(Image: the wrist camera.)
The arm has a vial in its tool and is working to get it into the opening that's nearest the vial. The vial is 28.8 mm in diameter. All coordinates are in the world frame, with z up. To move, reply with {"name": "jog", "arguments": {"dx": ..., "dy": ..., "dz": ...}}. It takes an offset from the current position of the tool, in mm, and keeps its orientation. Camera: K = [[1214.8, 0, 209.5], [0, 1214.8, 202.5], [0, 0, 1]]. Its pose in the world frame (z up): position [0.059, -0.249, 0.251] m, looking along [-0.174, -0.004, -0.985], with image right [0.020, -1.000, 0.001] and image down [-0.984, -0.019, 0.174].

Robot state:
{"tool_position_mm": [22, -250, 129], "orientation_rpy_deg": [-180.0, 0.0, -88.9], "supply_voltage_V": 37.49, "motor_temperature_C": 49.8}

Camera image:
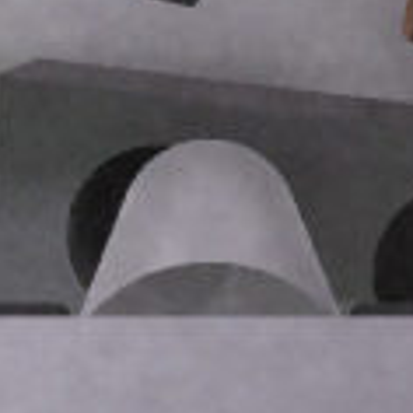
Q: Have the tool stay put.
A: {"name": "jog", "arguments": {"dx": 0, "dy": 0, "dz": 0}}

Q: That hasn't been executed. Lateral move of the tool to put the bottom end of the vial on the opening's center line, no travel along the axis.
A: {"name": "jog", "arguments": {"dx": -3, "dy": 8, "dz": 0}}
